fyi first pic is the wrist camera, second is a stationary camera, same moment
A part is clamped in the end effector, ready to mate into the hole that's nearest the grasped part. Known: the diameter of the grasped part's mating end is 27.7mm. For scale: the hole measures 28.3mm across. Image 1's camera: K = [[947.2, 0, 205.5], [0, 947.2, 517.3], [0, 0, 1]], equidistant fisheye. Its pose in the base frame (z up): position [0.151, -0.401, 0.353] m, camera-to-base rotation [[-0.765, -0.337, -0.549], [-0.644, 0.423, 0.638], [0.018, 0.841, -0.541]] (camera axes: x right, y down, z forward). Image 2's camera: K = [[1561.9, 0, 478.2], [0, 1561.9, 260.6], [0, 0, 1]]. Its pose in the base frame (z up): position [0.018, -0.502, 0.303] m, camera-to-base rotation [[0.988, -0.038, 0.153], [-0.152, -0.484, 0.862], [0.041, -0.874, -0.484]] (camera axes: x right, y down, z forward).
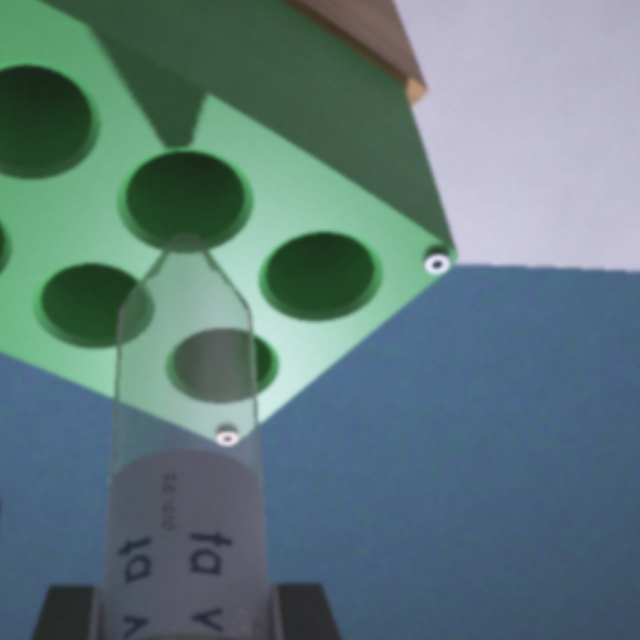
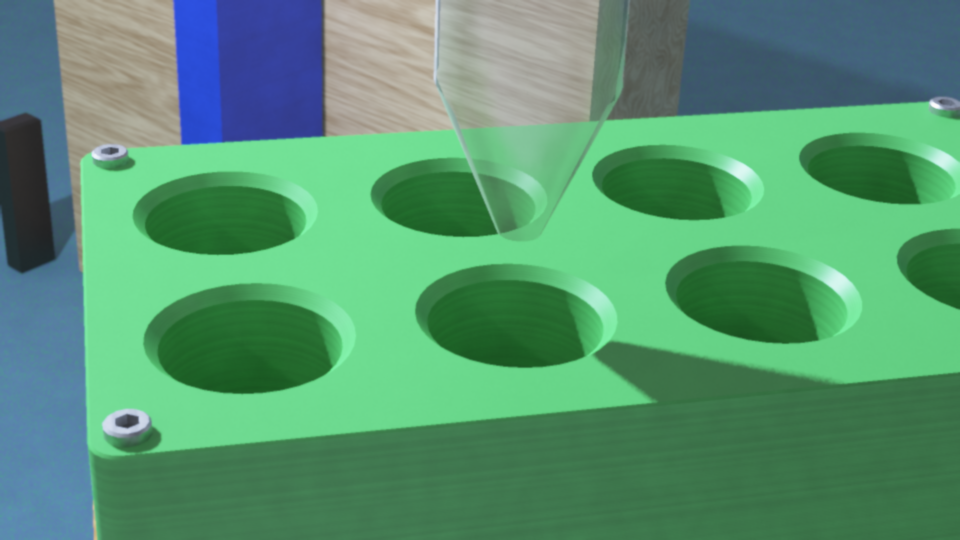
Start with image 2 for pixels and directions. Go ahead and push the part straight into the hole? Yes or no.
Yes. It's lined up and straight, so guide it straight in.

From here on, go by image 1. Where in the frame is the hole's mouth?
(185, 203)

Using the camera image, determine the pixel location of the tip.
(185, 243)

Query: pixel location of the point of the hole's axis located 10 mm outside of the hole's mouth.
(185, 230)

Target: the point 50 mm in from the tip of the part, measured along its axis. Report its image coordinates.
(185, 417)

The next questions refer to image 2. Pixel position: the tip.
(519, 231)

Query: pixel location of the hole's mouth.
(516, 312)

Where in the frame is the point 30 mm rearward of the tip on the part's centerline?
(529, 48)

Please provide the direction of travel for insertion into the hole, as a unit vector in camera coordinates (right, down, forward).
[-0.04, 0.87, 0.48]

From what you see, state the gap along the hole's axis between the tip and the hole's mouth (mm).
14.7 mm

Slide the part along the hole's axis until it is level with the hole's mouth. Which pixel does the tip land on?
(514, 312)

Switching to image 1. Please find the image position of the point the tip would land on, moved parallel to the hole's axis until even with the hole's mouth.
(185, 203)

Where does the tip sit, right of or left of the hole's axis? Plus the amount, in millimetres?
right, 0.1 mm

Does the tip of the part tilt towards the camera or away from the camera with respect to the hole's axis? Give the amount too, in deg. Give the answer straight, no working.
0°
